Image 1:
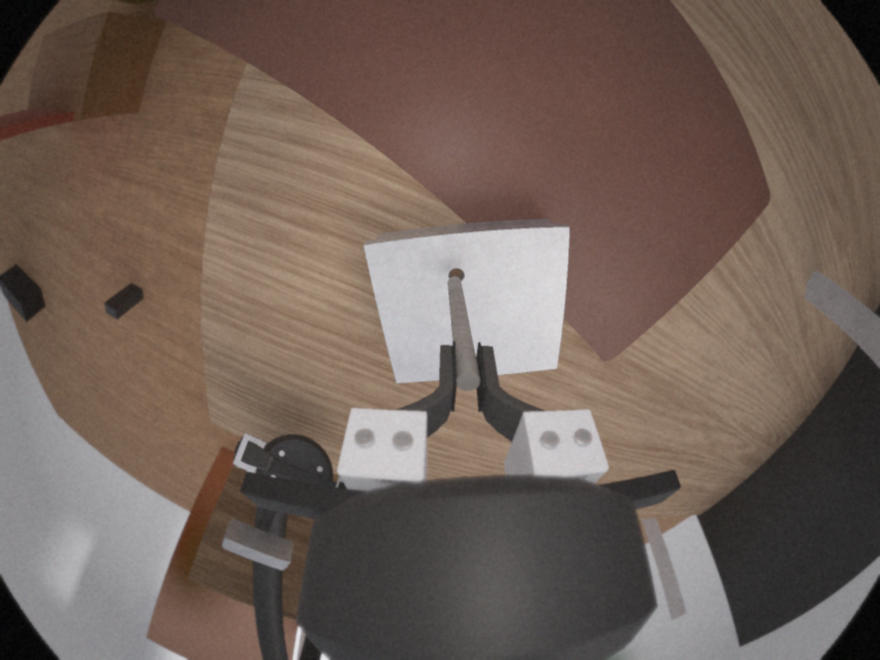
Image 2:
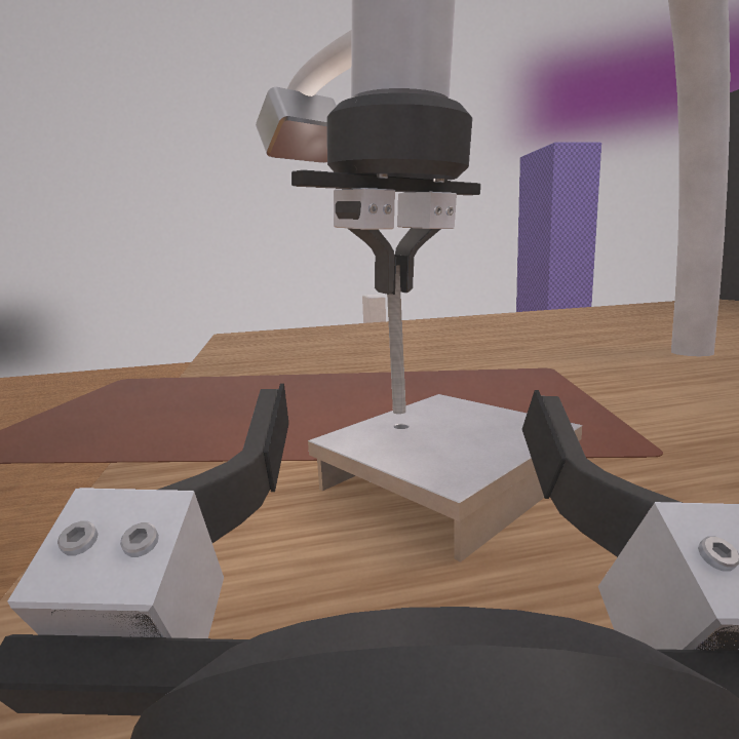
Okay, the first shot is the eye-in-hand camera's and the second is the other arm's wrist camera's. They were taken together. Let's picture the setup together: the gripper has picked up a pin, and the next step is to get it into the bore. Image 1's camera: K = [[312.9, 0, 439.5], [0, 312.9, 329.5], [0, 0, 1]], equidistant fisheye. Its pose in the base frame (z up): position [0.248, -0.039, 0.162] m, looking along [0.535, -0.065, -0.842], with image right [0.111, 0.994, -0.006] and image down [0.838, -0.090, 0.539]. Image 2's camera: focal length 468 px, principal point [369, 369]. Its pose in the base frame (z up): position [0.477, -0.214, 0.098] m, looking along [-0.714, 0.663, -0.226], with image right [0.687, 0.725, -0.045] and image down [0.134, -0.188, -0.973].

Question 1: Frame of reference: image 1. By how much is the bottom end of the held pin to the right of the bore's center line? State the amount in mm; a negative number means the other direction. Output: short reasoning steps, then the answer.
Leading end at [454, 283], bore at [456, 275]
Gap along the axis ≈ 8.5 mm
Pushed straight in, it lands at [453, 276]
Its miss has a component of 2.7 px to the left
Scale that way ≈ 1.9 px/mm
Offset = 2.7 / 1.9 = 1.4 mm
Answer: -1.4

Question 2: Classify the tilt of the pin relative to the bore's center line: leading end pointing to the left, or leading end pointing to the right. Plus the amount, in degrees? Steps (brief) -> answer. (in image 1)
Leading end at [454, 283]
50 mm back along its center line: [461, 334]
If it were straight, that would be at [459, 339]
The difference has a component of 3.2 px to the right
At about 2.77 px/mm, that's 3.2 / 2.77 = 1.2 mm
Its rear end leans asin(1.2 / 50) = 1° that way, so its leading end points to the left
Answer: 1° left

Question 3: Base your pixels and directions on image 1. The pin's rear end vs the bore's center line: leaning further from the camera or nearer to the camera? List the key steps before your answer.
If it were straight, the pin would be seen about 24° from end-on
It's seen about 22° from end-on
Its rear end leans 24 - 22 = 2° nearer to the camera, so its leading end points further from the camera
Answer: nearer

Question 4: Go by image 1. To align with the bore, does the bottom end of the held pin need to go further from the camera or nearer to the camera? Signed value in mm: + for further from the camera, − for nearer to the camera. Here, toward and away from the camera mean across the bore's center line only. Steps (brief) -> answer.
Image 1: leading end at [454, 283], bore at [456, 275]
Image 2: leading end at [399, 412], bore at [401, 426]
Let g be the gap along the axis, d the offset away from image 1's camera, and s the offset to the right in image 1
s ≈ -1.4 mm
In image 1 it looks 3.6 mm out along the axis: 0.39 g + 0.92 d + 0.01 s = 3.6
In image 2 it looks 7.6 mm out along the axis: 0.94 g - 0.24 d + 0.25 s = 7.6
Solving: g = 8.5 mm, d = 0.3 mm
Answer: -0.3
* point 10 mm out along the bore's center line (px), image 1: [457, 283]
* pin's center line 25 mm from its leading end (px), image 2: [397, 366]
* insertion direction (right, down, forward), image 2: [0.05, 0.97, 0.23]
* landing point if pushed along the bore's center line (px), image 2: [400, 427]
